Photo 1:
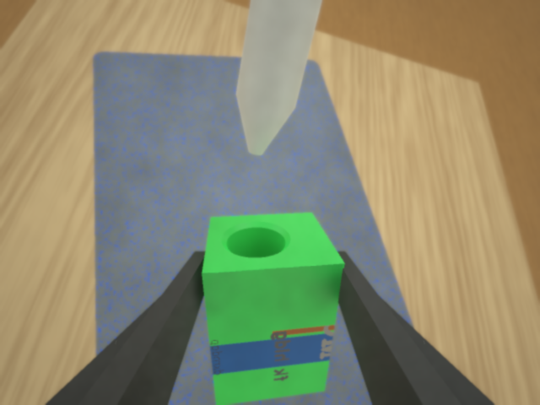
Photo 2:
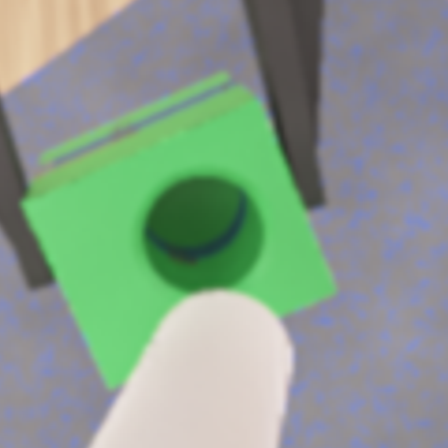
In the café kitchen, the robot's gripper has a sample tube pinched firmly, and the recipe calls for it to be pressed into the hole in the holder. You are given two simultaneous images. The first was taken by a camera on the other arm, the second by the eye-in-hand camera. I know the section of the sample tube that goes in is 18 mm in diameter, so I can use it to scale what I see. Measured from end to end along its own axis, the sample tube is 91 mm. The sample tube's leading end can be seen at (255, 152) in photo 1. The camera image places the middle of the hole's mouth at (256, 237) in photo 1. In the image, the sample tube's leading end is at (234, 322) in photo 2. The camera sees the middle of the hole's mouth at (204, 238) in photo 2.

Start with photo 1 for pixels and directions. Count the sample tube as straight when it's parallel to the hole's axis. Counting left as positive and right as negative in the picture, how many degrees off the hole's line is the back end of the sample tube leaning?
-11.5°
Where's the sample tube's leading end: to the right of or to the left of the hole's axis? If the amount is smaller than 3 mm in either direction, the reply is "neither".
neither
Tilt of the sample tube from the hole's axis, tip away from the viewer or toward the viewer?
away
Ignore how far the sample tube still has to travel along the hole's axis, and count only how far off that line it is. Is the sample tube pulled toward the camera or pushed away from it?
pushed
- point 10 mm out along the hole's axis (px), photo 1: (256, 211)
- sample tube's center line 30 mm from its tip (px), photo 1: (276, 48)
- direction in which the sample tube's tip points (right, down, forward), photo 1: [-0.22, 0.88, 0.42]
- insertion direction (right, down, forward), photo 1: [-0.02, 0.92, 0.40]
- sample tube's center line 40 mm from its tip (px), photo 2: (196, 427)
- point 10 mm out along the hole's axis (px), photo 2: (209, 251)
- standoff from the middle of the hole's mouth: 28 mm
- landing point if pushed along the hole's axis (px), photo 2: (217, 276)
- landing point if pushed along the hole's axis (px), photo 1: (255, 227)
